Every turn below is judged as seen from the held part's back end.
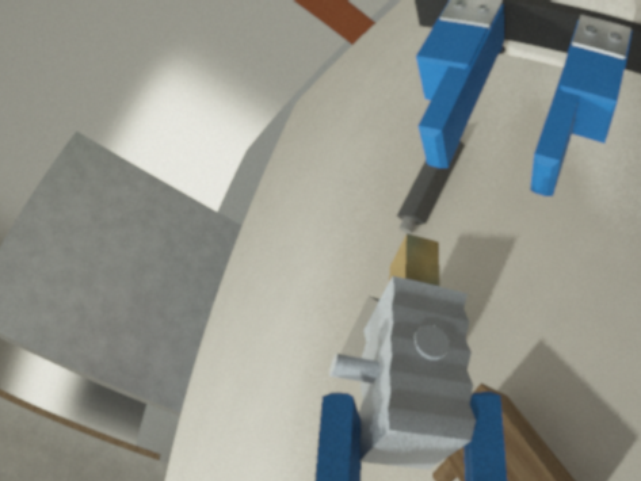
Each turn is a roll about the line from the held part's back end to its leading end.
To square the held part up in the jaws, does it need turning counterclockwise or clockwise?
Counterclockwise
